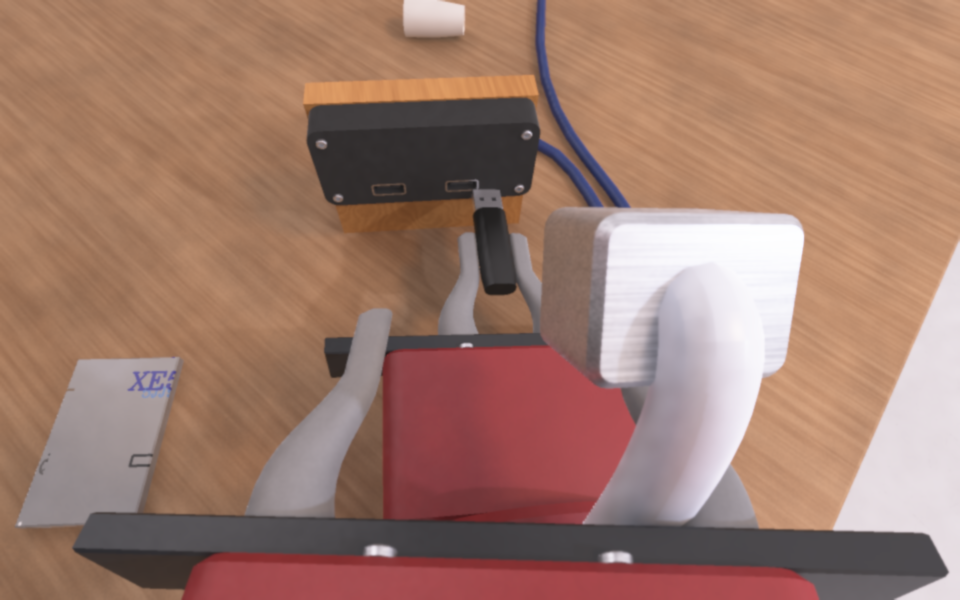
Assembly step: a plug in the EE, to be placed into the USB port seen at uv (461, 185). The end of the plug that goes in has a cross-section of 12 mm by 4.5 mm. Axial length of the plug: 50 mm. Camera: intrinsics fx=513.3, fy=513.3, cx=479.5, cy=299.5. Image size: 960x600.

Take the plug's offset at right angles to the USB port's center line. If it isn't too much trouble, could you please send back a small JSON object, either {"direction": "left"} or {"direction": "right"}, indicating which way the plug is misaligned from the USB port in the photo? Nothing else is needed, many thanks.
{"direction": "right"}
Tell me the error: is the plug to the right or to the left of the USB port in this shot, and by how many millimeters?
To the right, 10 millimeters
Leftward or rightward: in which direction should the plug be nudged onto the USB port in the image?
Leftward
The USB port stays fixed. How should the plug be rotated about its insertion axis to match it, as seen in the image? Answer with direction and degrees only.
counterclockwise 6.6 degrees
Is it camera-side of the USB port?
No.
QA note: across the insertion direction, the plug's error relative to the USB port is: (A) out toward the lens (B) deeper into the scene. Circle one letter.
B
